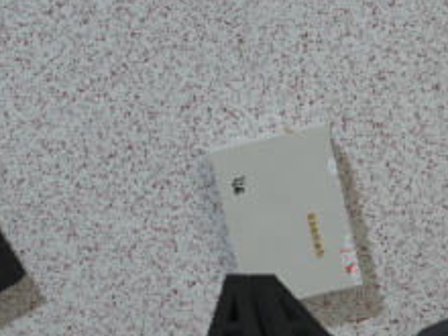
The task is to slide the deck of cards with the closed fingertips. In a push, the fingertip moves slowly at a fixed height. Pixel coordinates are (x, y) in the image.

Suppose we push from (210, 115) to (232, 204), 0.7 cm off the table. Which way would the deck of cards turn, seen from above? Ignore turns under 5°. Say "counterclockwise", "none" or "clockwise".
counterclockwise
